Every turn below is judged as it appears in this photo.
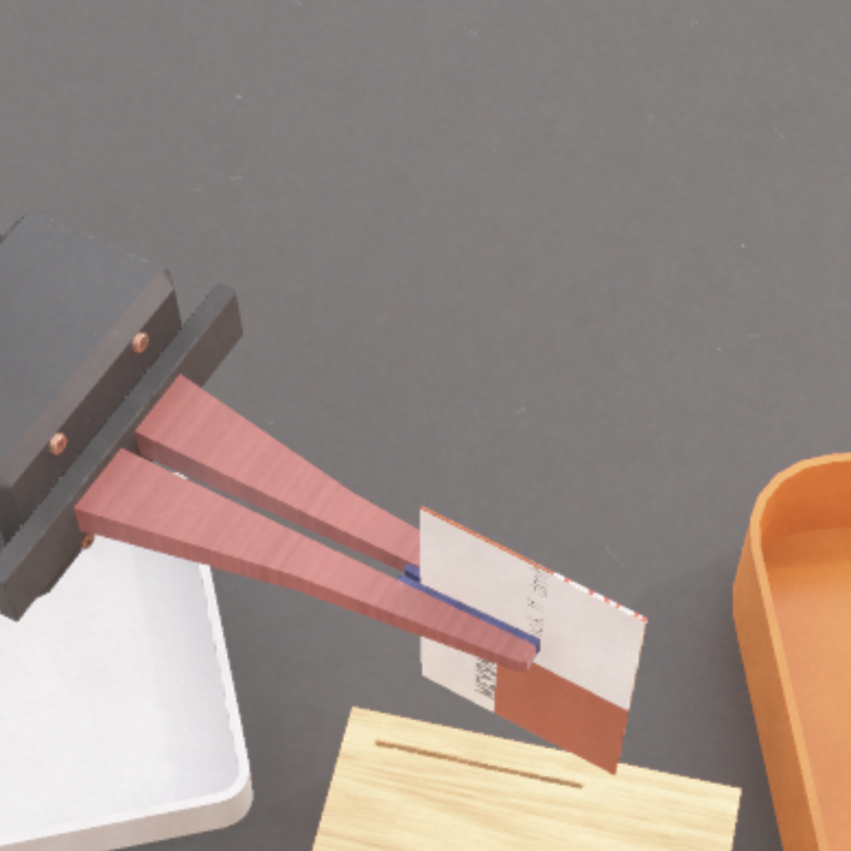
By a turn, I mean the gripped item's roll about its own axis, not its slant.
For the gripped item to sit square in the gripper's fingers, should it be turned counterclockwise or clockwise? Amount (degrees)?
0°

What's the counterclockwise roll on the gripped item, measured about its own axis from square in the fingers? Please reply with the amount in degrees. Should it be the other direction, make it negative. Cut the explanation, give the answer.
0

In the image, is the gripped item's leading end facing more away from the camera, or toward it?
away
